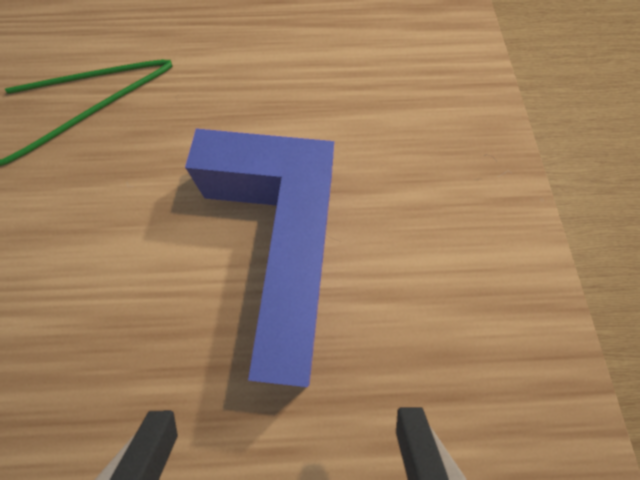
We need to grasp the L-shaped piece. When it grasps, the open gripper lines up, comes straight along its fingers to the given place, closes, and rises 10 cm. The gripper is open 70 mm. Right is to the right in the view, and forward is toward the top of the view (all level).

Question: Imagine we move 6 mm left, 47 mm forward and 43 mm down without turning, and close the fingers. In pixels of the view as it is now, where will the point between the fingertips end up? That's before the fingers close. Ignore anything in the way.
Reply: [285, 302]

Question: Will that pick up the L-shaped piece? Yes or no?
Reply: Yes

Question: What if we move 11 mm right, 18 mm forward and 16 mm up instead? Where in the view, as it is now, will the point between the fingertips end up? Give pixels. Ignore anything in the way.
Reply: [321, 359]

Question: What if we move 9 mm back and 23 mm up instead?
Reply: [278, 471]

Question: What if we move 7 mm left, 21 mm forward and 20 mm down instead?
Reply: [275, 355]

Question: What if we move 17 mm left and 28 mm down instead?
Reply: [248, 413]

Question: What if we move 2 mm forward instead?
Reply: [286, 414]
